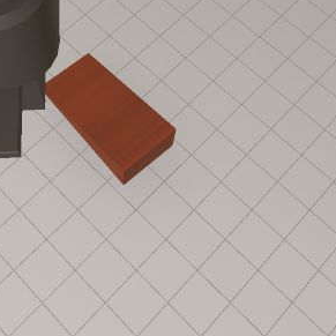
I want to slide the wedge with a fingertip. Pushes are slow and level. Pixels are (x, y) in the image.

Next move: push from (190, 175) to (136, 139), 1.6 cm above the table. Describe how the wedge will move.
It slides along with almost no turn.
